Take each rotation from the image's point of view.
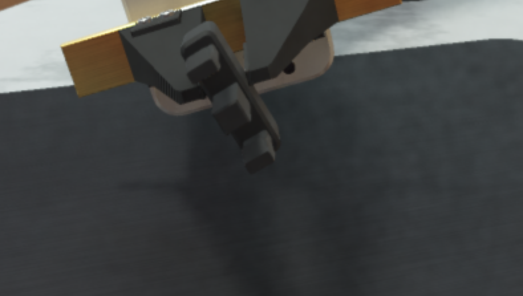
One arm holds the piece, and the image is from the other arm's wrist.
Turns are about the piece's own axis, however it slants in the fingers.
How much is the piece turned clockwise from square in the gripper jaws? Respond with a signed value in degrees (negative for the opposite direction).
-16
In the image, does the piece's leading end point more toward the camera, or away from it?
Toward
